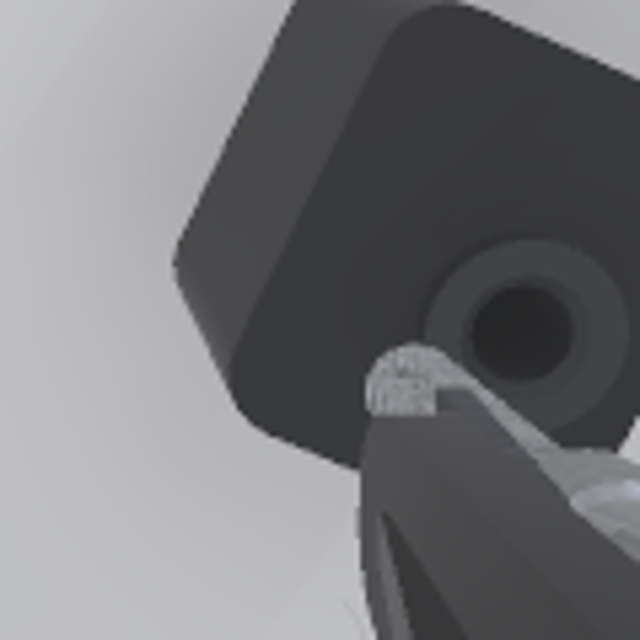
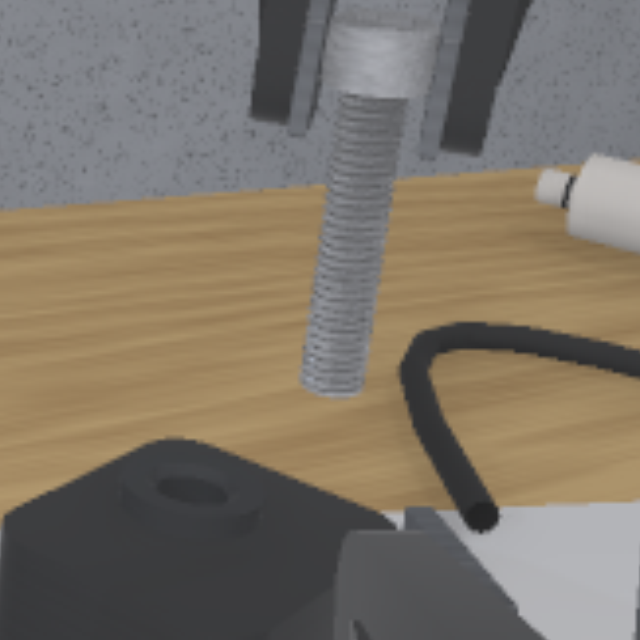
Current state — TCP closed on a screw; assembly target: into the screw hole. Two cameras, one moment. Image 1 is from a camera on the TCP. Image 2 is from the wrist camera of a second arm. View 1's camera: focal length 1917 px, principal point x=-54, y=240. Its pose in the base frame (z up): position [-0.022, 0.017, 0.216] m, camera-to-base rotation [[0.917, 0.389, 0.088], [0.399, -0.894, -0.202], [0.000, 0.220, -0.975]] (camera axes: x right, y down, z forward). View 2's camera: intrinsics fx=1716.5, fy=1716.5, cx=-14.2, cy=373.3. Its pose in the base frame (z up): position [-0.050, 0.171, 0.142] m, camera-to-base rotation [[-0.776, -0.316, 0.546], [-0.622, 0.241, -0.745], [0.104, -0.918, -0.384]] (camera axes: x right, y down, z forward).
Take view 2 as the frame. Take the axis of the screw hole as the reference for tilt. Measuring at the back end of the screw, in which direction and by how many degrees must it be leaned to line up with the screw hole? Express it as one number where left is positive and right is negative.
-3°

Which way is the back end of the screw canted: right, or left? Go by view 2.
It's canted left.

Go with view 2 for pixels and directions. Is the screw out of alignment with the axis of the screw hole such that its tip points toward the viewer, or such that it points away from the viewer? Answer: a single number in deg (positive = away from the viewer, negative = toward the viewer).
+2

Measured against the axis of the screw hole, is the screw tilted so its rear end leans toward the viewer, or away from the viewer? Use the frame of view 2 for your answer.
Toward

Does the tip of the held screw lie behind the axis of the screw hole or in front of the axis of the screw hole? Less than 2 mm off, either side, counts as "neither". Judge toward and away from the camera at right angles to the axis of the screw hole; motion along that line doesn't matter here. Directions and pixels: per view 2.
neither
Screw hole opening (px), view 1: x=526, y=338
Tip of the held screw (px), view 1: x=411, y=388
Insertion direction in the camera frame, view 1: [0.00, -0.22, 0.98]
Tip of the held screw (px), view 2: x=330, y=385
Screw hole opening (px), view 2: x=193, y=483
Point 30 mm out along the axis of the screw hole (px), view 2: x=230, y=262
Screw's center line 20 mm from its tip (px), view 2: x=353, y=230
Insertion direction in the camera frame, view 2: [-0.10, 0.92, 0.38]
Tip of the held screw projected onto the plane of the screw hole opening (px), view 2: x=306, y=508
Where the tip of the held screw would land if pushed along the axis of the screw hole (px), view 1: x=367, y=334
